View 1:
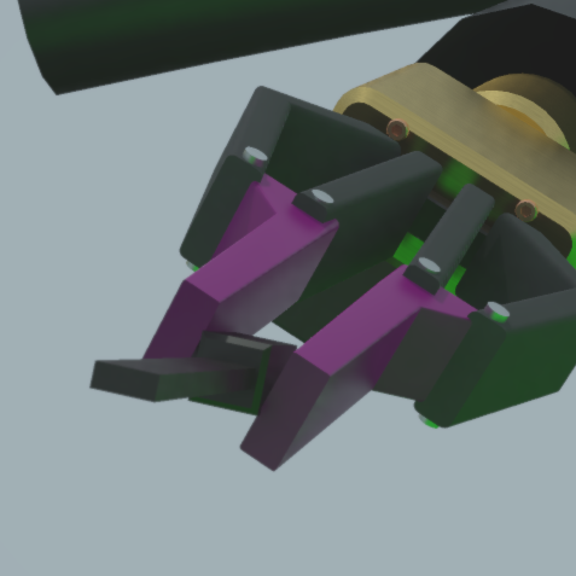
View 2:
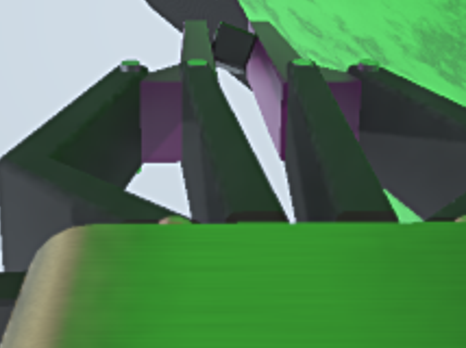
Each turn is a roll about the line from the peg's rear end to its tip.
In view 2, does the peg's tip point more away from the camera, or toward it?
Away
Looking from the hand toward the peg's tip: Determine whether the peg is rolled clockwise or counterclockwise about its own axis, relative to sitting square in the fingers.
Clockwise
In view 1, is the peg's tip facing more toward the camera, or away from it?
Toward
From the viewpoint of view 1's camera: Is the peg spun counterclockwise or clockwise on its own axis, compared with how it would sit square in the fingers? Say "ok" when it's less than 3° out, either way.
Counterclockwise
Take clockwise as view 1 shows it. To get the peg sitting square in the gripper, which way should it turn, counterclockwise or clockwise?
Clockwise
